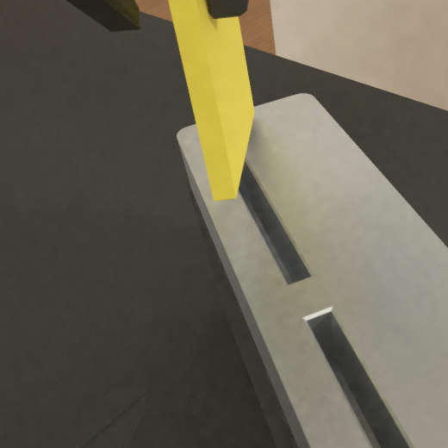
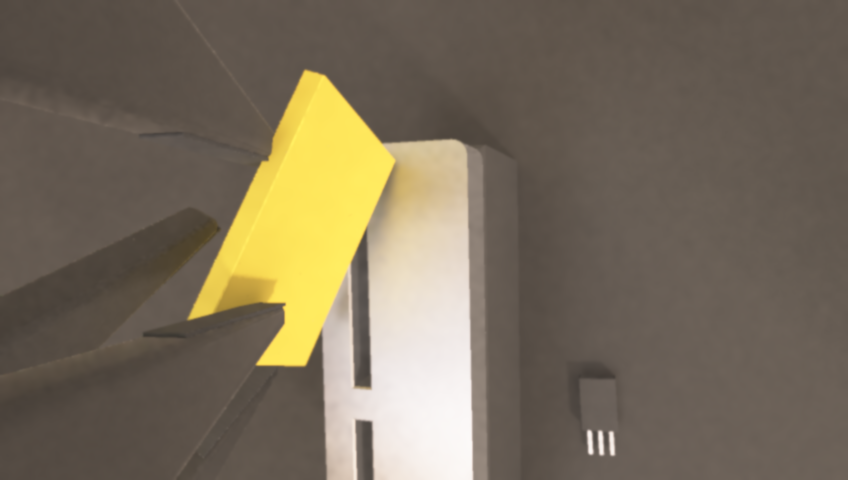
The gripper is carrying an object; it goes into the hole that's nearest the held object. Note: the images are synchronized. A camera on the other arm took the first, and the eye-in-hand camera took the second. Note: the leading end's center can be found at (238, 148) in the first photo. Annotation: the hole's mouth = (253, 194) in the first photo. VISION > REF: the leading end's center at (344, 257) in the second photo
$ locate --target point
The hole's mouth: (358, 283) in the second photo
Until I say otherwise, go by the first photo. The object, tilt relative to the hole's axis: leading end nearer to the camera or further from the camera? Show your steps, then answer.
If it were straight, the object would be seen about 54° from end-on
It's seen about 71° from end-on
Its tail end leans 71 - 54 = 17° further from the camera, so its leading end points nearer to the camera
Answer: Nearer
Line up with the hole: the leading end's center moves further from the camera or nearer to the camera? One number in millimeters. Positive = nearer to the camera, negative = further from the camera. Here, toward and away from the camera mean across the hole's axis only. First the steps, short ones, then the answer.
The first photo: leading end at (238, 148), hole at (253, 194)
The second photo: leading end at (344, 257), hole at (358, 283)
Let g be the gap along the axis, d the offset away from the first photo's camera, and s the offset to the right in the first photo
s ≈ -1.3 mm
In the first photo it looks 10.2 mm out along the axis: 0.76 g + 0.65 d + 0.01 s = 10.2
In the second photo it looks -6.5 mm across the axis (down is positive): -0.87 d + 0.49 s = -6.5
Solving: g = 7.7 mm, d = 6.7 mm
Answer: +6.7
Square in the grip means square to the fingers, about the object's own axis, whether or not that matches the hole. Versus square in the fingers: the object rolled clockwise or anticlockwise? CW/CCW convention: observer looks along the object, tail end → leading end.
Clockwise
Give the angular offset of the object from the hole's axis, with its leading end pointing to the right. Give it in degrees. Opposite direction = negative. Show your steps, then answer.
Leading end at (238, 148)
20 mm back along its center line: (219, 52)
If it were straight, that would be at (221, 61)
The difference has a component of 0.5 px to the left
At about 5.28 px/mm, that's 0.5 / 5.28 = 0.1 mm
Its tail end leans asin(0.1 / 20) = 0° that way
Answer: 0
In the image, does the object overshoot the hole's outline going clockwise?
Yes.
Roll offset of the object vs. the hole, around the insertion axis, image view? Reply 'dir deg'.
cw 20
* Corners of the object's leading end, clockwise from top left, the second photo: (380, 155), (395, 160), (305, 365), (290, 358)
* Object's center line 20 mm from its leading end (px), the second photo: (304, 238)
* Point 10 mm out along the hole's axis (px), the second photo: (340, 289)
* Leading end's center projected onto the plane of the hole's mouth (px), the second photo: (358, 254)
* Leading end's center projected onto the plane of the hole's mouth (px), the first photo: (243, 176)
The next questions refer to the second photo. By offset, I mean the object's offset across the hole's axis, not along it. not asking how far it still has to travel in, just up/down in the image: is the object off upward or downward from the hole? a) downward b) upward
b
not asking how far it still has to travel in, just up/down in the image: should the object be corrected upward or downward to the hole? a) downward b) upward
a
